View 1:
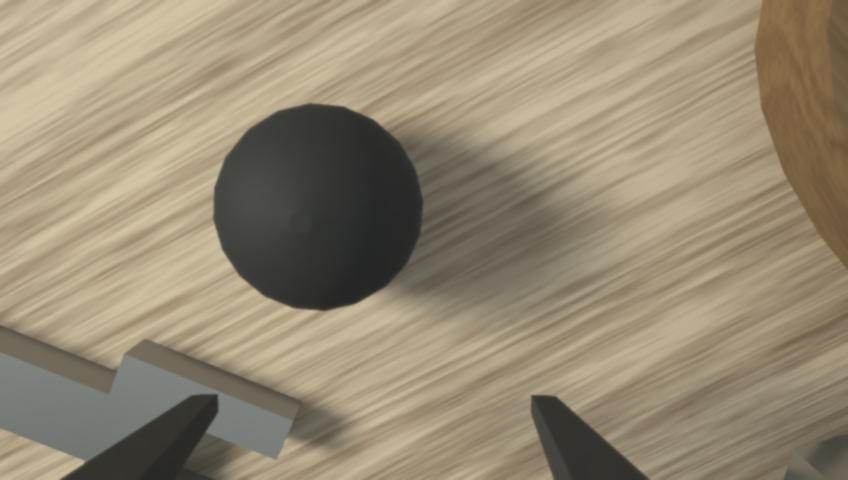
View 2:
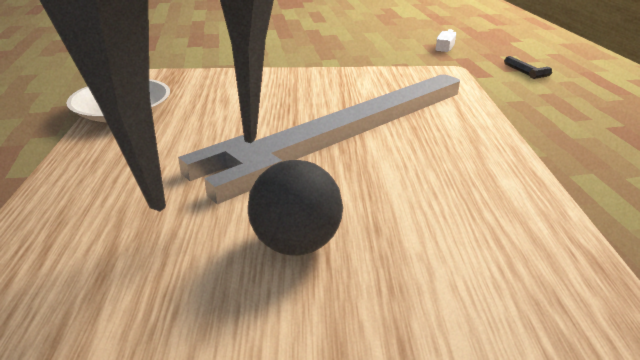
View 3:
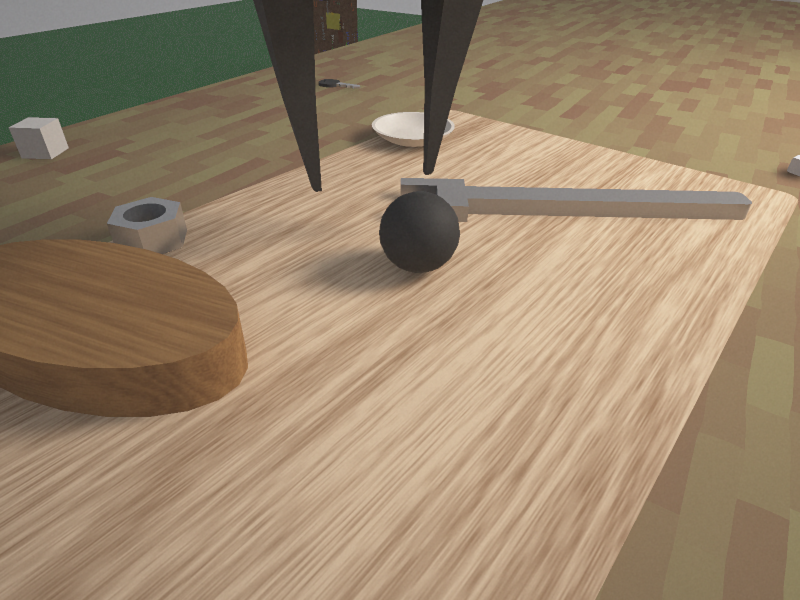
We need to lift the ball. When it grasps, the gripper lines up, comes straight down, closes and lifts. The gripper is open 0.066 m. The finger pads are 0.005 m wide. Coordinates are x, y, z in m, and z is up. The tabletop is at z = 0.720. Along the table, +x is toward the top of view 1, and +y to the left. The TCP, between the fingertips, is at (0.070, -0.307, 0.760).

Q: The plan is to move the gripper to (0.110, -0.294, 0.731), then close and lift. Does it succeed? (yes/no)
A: yes

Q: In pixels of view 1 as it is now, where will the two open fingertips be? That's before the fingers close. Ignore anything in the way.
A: (193, 200) and (461, 201)
